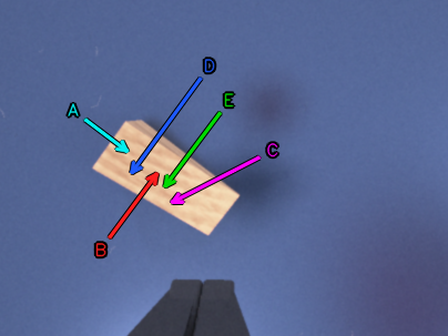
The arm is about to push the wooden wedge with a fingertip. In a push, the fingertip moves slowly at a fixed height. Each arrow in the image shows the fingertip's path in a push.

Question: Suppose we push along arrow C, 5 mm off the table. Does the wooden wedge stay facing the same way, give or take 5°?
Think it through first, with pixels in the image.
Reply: The push goes from (258, 157) to (172, 202).
In the image, it goes mostly left.
The center of mass is at (158, 170).
The push's line passes below the center of mass.
Pushing left, below the center of mass, turns it clockwise.
Answer: No.
